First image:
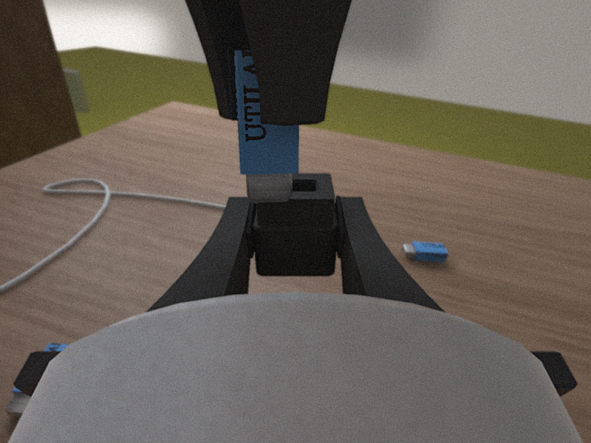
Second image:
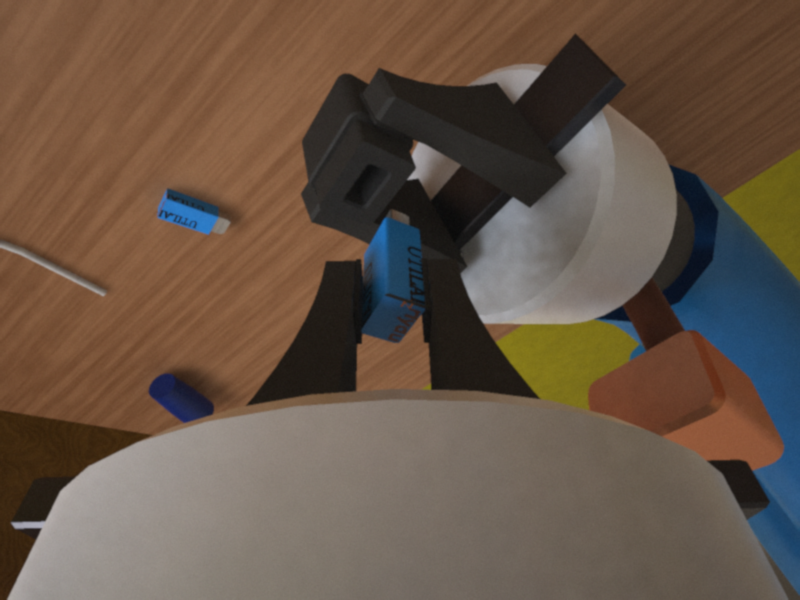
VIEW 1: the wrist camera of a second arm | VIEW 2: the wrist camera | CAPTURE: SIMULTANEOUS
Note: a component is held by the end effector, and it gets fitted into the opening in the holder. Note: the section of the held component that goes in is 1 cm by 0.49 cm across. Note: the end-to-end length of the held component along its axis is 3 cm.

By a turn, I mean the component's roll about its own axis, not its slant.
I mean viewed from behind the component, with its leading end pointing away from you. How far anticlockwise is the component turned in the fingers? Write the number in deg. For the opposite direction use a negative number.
-26
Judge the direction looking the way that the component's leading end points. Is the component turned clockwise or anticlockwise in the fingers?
clockwise
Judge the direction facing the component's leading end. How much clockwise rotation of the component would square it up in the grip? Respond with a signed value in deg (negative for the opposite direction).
26
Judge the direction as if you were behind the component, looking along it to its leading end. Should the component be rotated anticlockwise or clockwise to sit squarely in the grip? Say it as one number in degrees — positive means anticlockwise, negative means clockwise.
26
